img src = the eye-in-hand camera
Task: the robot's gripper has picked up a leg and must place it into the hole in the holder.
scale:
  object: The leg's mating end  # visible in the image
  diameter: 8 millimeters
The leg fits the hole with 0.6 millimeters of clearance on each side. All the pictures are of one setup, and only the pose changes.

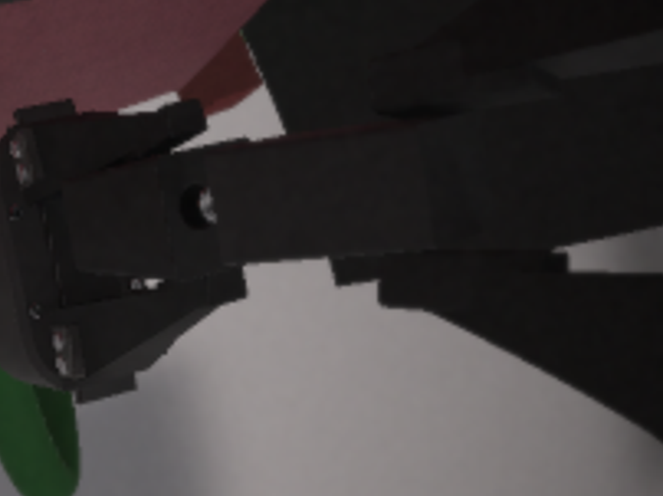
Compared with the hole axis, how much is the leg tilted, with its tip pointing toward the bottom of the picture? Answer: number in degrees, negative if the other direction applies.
0

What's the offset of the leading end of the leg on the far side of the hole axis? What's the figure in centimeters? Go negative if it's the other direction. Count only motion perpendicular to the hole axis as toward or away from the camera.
0.0

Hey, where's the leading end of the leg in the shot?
x=212, y=203

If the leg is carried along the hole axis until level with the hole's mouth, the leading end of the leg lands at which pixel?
x=198, y=205

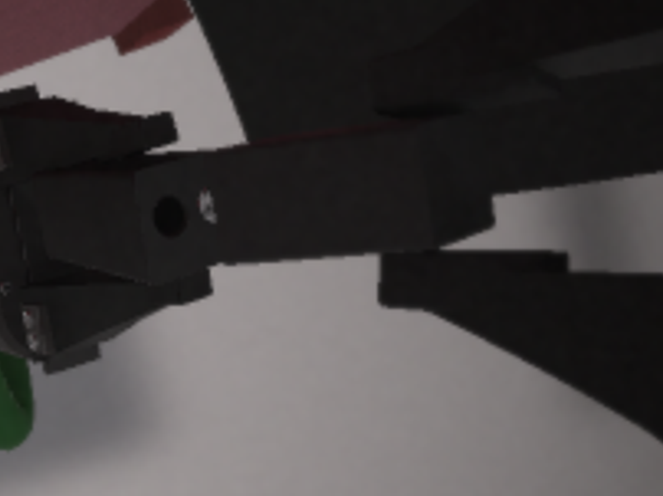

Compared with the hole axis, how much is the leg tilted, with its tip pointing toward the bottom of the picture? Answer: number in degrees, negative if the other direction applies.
5

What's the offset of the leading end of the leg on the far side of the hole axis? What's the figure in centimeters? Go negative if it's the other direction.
-0.3

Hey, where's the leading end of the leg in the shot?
x=212, y=203

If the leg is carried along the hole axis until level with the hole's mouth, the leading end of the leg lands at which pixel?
x=161, y=200

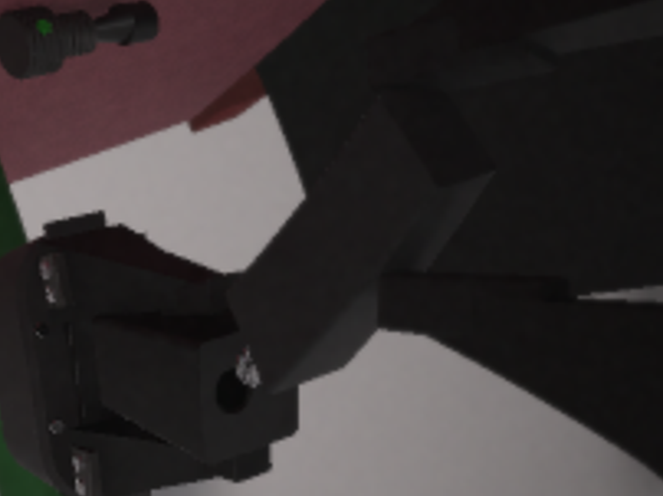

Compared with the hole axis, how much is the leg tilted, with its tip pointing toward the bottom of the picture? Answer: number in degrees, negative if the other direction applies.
30

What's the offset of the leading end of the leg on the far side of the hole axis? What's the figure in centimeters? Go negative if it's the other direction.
-0.5

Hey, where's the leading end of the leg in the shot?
x=250, y=368

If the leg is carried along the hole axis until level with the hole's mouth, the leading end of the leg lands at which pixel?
x=225, y=361

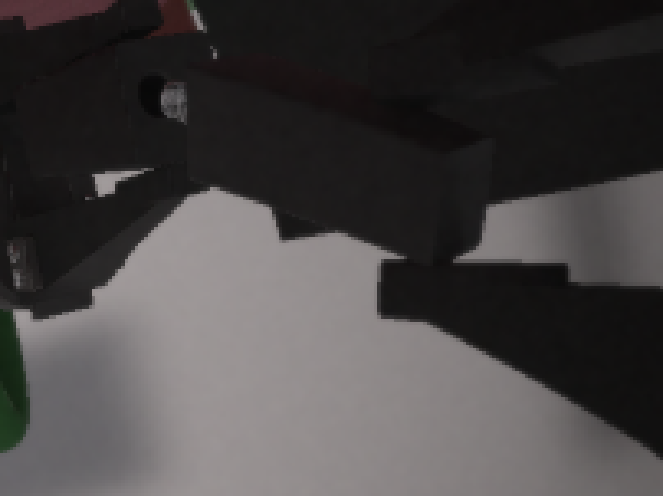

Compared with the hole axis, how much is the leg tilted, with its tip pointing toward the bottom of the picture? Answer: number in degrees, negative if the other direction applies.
-18

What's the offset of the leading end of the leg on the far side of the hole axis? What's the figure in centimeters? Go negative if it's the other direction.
-0.3

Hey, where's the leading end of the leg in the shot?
x=173, y=98

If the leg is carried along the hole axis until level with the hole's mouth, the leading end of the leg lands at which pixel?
x=148, y=105

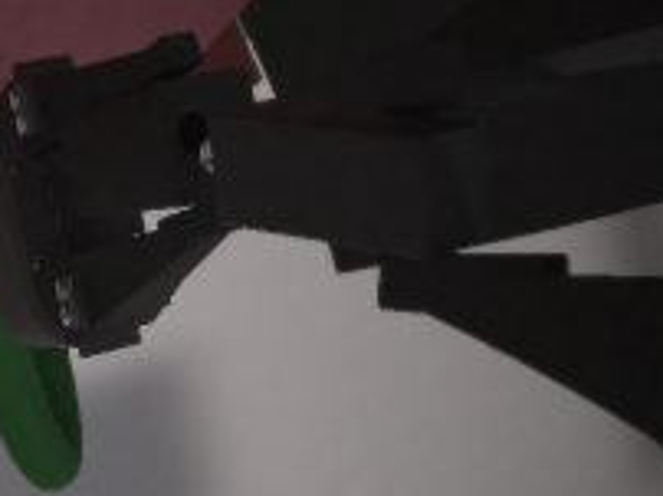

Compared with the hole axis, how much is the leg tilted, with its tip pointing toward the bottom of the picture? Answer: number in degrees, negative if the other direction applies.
-9

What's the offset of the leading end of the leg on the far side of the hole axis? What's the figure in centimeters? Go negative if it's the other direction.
-0.1

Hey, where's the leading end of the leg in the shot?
x=213, y=154

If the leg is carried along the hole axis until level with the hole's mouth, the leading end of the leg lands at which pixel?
x=198, y=157

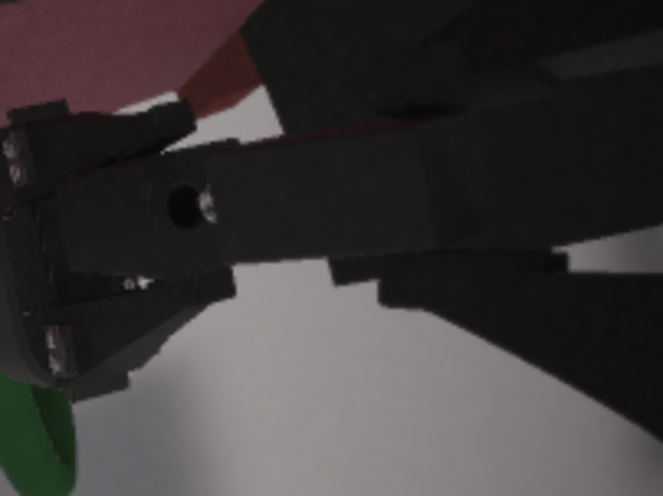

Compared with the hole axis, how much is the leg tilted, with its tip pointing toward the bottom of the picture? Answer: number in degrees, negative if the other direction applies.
0

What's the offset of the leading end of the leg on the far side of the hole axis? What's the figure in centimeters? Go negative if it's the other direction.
0.2

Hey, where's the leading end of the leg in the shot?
x=212, y=203

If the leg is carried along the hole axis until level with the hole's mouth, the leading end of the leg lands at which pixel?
x=193, y=205

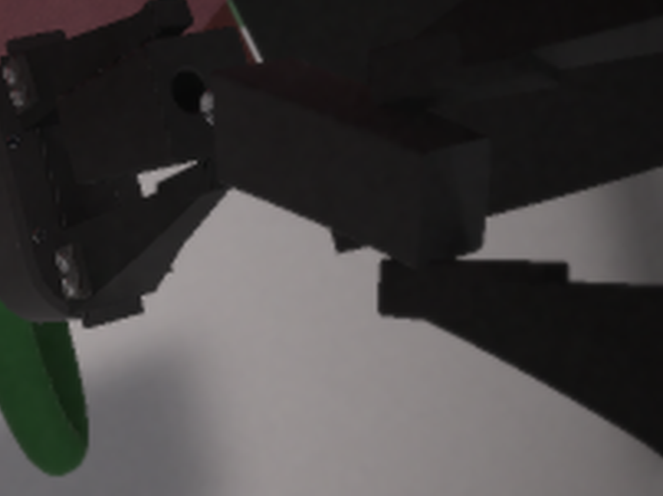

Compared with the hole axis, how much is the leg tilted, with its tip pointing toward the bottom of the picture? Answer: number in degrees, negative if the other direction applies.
-18

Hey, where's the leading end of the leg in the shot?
x=214, y=104

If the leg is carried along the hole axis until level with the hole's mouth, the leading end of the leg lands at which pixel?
x=193, y=112

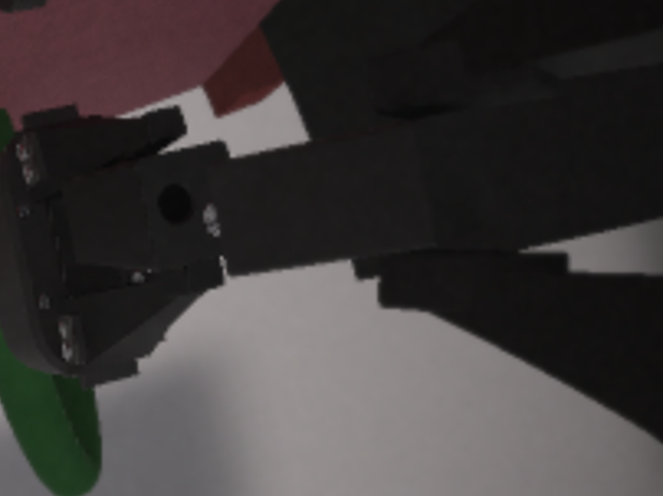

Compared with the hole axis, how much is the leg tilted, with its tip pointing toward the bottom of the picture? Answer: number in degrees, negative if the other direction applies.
3

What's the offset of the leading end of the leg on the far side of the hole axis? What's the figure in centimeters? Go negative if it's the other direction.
-0.2

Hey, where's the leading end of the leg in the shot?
x=217, y=217

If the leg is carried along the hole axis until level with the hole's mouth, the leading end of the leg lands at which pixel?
x=170, y=221
